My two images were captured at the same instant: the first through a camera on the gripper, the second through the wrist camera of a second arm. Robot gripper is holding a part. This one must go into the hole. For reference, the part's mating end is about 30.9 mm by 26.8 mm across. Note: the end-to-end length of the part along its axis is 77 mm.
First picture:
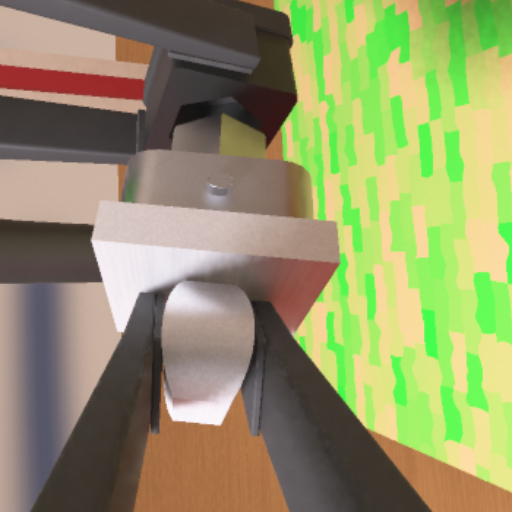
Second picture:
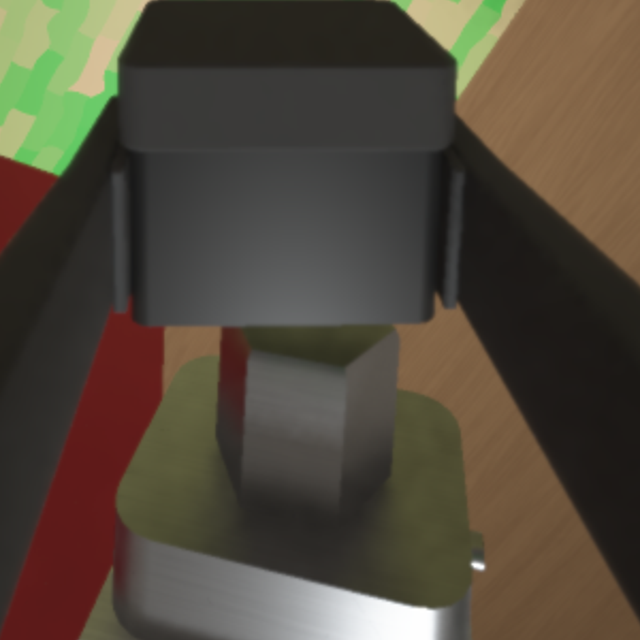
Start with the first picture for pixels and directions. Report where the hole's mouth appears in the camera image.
(214, 130)
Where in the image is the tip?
(218, 145)
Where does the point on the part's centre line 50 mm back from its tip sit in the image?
(207, 299)
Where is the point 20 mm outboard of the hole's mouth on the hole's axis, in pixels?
(215, 178)
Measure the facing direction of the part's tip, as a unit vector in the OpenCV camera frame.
[0.09, -0.83, 0.55]
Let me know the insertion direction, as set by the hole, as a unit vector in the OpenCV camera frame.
[0.01, -0.82, 0.57]
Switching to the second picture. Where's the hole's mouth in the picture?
(275, 247)
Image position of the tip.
(309, 313)
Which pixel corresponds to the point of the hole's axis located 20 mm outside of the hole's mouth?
(273, 354)
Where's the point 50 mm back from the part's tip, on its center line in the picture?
(293, 588)
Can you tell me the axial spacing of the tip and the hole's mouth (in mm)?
11.5 mm
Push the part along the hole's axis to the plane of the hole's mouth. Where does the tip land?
(310, 250)
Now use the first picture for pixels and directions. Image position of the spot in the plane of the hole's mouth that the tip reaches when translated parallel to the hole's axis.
(217, 117)
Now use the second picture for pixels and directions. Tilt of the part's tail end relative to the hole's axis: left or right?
left
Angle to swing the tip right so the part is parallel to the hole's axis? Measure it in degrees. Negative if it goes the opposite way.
-2
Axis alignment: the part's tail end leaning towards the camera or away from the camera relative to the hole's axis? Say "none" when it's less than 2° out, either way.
towards
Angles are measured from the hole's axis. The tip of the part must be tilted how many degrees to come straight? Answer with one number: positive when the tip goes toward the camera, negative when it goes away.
+4°
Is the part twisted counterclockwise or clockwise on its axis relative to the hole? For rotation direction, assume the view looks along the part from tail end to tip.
counterclockwise
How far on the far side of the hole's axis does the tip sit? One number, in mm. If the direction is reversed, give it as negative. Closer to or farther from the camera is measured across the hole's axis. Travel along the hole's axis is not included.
-0.5
